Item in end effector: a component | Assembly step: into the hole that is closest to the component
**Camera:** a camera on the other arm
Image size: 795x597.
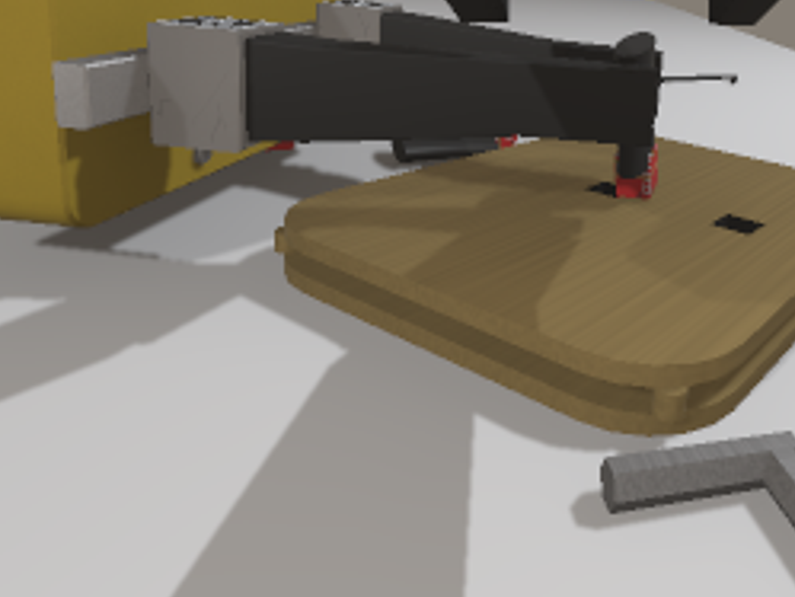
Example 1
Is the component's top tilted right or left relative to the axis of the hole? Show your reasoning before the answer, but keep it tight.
Tip at (636, 190)
30 mm back along its center line: (635, 70)
If it were straight, that would be at (648, 66)
The difference has a component of 12.3 px left
At about 4.4 px/mm, that's 12.3 / 4.4 = 2.8 mm
Its top leans asin(2.8 / 30) = 5° that way, so its tip points right
So: left
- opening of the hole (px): (610, 189)
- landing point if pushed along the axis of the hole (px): (636, 194)
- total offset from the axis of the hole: 6.6 mm
